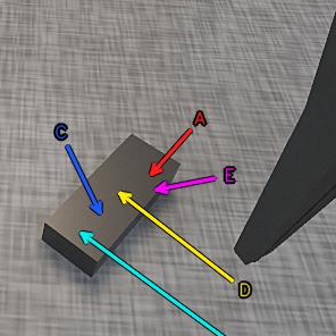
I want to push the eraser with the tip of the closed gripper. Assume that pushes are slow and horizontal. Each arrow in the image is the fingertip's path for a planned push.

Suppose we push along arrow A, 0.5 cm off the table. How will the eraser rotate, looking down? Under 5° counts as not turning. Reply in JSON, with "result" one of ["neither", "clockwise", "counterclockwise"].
{"result": "neither"}
